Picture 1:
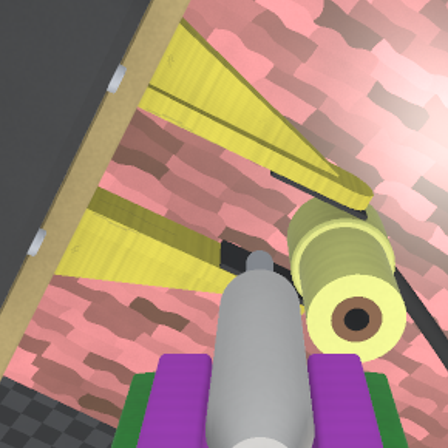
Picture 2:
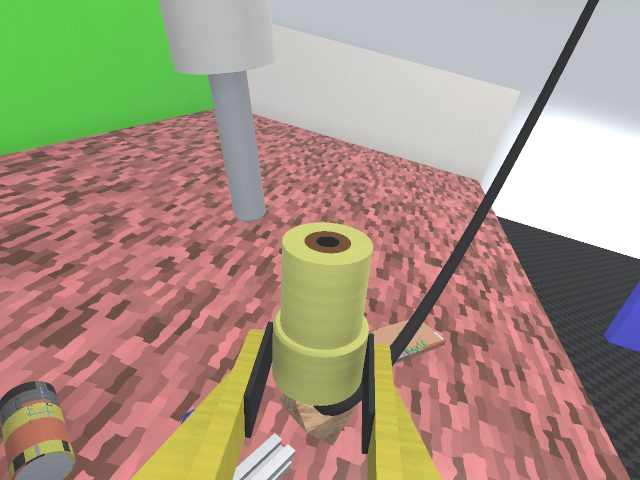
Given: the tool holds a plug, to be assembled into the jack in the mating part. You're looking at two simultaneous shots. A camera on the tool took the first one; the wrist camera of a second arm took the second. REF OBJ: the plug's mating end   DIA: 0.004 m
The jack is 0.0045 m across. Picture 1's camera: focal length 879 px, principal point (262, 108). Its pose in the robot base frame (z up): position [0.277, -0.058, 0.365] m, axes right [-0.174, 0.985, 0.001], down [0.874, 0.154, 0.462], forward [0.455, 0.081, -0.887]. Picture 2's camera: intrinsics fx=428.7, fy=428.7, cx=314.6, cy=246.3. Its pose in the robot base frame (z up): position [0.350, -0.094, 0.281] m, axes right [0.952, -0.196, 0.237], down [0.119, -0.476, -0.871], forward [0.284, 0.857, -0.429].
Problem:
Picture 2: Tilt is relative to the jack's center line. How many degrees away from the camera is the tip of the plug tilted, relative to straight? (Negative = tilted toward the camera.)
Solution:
4°
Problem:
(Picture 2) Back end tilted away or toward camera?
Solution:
toward
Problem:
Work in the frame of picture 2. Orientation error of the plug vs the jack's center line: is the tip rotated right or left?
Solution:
right
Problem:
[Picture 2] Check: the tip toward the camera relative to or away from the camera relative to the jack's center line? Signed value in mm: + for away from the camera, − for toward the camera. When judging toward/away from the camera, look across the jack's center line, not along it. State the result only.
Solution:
-22.5
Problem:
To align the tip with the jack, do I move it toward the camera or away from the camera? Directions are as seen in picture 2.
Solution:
away
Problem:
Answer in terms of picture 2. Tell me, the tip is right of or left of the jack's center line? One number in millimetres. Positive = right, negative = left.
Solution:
-11.8
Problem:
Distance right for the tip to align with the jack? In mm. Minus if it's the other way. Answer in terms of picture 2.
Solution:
11.8
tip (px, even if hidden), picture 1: (259, 261)
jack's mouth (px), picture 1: (356, 319)
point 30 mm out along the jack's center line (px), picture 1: (385, 431)
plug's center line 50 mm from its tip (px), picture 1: (259, 439)
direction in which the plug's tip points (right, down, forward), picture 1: [0.00, -0.16, 0.99]
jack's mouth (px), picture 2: (327, 241)
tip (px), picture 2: (250, 216)
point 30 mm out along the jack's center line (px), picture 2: (341, 72)
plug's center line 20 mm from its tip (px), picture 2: (222, 42)
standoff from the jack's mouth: 14.9 mm
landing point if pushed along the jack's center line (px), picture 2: (252, 312)
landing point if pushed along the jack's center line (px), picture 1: (257, 220)
